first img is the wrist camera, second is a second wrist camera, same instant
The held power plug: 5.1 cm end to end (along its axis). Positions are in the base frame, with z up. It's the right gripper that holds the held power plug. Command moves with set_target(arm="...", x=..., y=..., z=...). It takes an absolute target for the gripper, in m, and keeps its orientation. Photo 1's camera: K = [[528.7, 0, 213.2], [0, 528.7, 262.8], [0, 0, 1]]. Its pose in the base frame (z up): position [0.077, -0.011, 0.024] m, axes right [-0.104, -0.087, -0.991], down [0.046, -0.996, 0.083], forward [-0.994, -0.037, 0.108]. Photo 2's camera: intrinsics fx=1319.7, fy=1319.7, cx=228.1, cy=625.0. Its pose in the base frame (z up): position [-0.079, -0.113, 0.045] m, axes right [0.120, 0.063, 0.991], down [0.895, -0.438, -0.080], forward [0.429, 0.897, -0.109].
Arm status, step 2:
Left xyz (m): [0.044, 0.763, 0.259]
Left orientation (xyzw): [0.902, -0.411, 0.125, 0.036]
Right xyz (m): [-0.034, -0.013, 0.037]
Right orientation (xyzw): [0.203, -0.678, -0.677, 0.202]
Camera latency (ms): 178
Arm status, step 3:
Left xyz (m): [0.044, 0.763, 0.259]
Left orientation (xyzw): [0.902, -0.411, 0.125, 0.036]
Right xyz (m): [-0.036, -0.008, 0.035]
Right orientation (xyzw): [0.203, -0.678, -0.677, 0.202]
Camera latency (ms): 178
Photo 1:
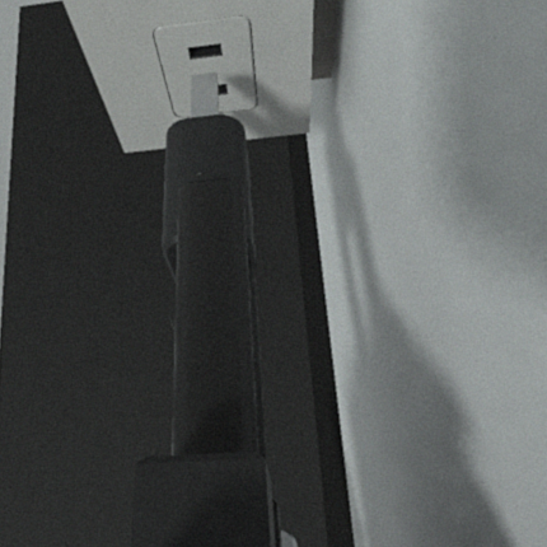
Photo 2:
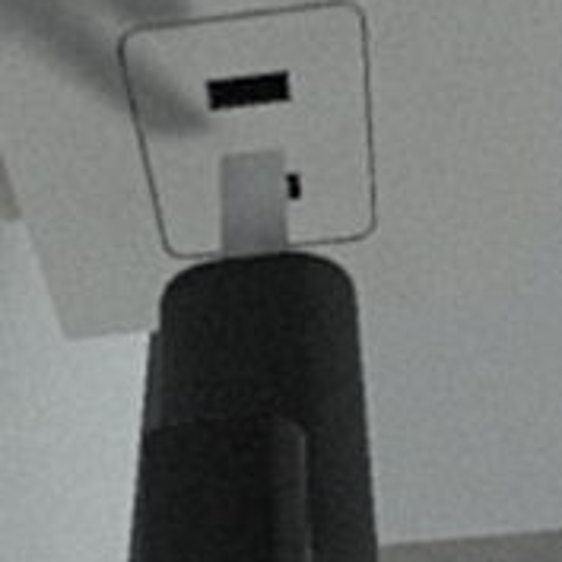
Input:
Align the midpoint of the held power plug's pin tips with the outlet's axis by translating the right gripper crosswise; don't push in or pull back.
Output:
set_target(arm="right", x=-0.036, y=-0.008, z=0.035)

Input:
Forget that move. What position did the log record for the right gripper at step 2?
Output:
[-0.034, -0.013, 0.037]

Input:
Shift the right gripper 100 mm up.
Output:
set_target(arm="right", x=-0.036, y=-0.008, z=0.135)
